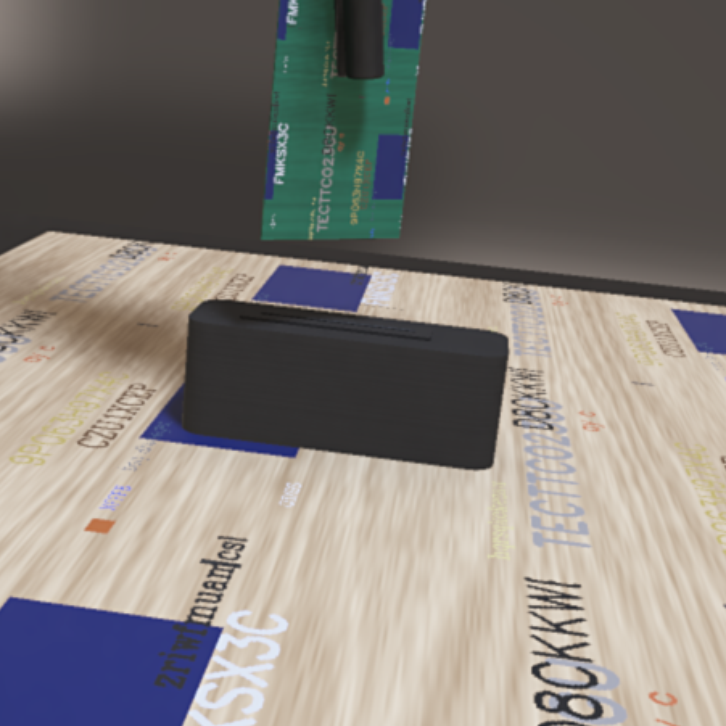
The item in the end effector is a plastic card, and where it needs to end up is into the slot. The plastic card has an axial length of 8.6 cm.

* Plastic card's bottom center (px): (331, 239)
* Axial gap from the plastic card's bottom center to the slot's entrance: 32 mm
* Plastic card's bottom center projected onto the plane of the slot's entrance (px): (323, 330)

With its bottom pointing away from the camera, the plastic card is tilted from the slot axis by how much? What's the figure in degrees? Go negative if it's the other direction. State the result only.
0

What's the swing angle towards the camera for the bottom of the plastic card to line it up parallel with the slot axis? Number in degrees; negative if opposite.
0

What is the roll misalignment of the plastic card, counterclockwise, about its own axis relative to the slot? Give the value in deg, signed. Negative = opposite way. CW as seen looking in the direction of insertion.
36

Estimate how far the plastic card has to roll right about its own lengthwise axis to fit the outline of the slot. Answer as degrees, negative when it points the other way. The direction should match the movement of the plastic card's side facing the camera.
-36

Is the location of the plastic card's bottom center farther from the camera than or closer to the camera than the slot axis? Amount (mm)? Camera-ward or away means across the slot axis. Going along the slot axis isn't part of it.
Can't tell exactly from this view: probably between 18 mm closer and 7 mm closer. A closer look or another angle would help.
